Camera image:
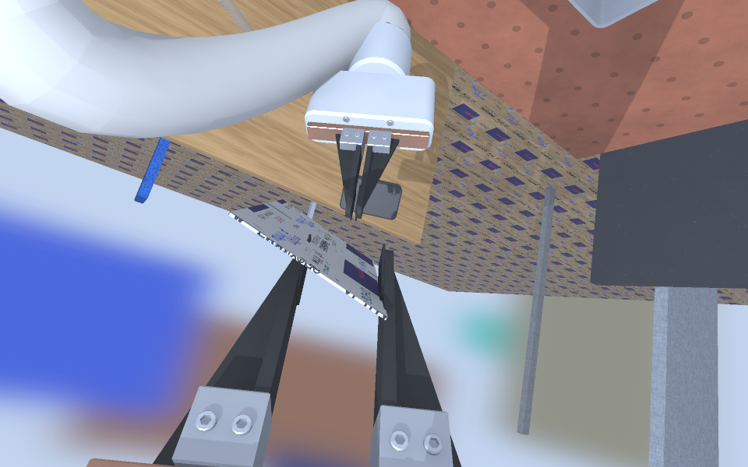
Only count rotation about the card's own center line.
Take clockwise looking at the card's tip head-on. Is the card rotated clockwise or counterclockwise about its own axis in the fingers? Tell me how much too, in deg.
Counterclockwise, 27°

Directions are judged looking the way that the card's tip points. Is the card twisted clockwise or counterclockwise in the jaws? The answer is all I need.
Clockwise

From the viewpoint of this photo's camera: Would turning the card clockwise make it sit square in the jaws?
No
